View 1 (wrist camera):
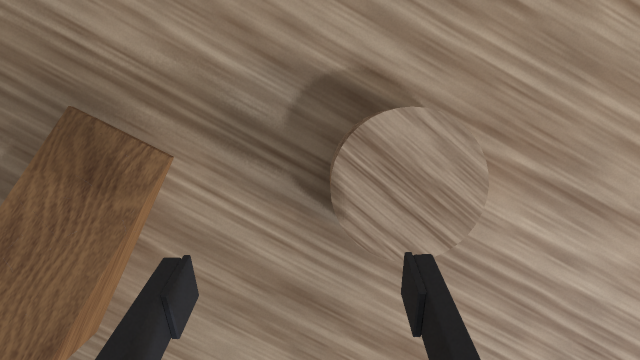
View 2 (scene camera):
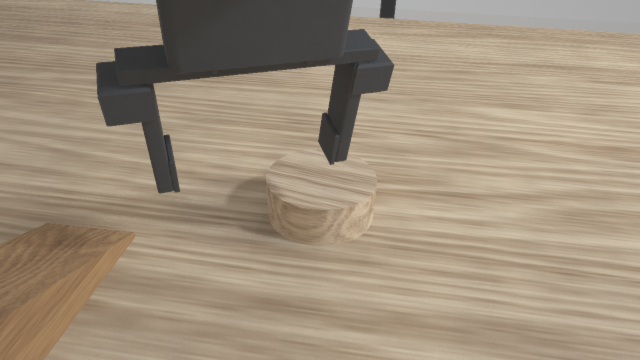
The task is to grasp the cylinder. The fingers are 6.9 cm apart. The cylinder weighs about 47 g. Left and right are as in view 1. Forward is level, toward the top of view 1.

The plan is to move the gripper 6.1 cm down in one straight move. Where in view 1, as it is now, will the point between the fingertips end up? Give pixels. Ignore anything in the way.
[307, 222]

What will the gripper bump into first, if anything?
The cylinder

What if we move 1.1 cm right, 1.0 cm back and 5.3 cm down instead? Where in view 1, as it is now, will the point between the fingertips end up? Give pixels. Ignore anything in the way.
[328, 246]

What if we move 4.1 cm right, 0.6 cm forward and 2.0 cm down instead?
[408, 239]

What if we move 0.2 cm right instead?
[305, 274]
